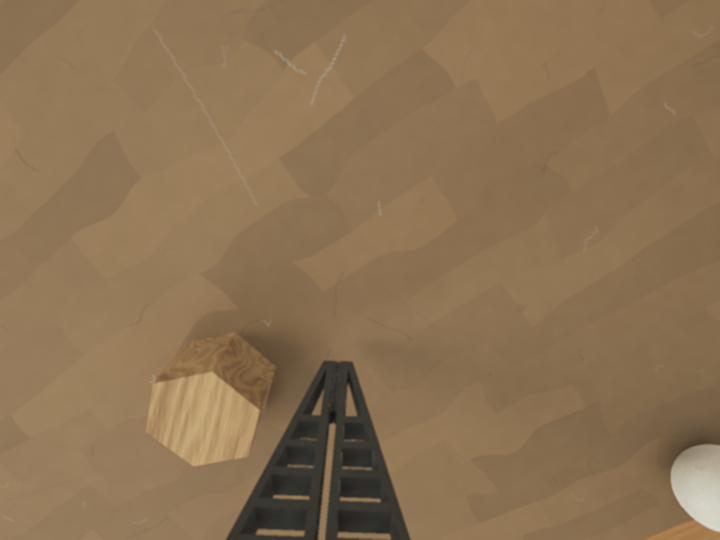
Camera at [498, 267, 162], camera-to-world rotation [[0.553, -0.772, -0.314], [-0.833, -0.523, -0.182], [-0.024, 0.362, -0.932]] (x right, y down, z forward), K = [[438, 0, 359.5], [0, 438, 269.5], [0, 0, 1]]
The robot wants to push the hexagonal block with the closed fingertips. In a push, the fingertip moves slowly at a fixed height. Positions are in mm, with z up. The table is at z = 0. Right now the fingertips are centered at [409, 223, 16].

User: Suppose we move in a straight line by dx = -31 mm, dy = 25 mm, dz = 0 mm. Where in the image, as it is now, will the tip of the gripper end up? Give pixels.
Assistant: [245, 390]

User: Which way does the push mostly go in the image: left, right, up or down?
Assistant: left

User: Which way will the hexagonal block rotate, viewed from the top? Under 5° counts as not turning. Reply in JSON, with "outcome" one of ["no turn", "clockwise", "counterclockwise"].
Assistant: {"outcome": "no turn"}
